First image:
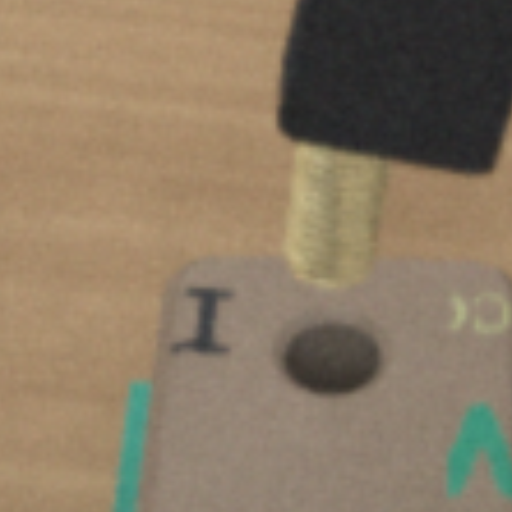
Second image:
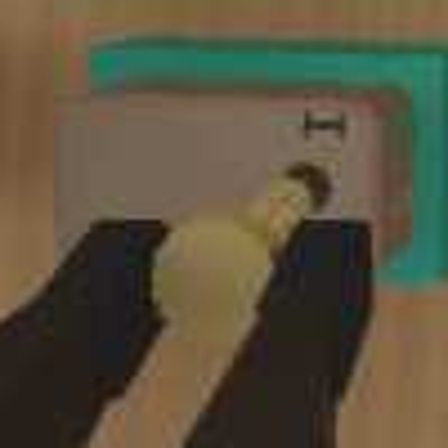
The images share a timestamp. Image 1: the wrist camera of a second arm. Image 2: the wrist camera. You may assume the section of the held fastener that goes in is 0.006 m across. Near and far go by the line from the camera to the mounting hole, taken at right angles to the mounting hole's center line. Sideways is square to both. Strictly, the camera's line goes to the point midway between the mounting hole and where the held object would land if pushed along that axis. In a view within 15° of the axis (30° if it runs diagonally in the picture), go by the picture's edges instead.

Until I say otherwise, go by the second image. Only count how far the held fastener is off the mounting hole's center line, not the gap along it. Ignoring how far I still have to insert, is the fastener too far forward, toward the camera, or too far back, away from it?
It's too far forward.

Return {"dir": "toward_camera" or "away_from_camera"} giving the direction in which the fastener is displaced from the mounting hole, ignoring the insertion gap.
{"dir": "toward_camera"}

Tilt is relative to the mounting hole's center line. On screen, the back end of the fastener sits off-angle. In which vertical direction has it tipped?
Down

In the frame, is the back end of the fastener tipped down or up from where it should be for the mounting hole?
down
